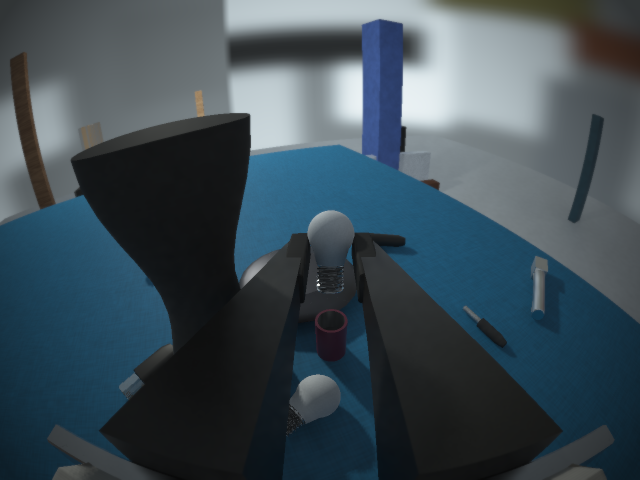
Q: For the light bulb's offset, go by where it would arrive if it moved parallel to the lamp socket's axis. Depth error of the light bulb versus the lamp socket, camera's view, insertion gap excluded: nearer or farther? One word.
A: farther
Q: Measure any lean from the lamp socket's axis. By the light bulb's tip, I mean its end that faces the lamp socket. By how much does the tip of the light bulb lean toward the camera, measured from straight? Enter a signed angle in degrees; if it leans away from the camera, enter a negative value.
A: 23°
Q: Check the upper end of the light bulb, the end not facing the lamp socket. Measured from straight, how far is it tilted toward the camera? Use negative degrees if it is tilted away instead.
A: -23°
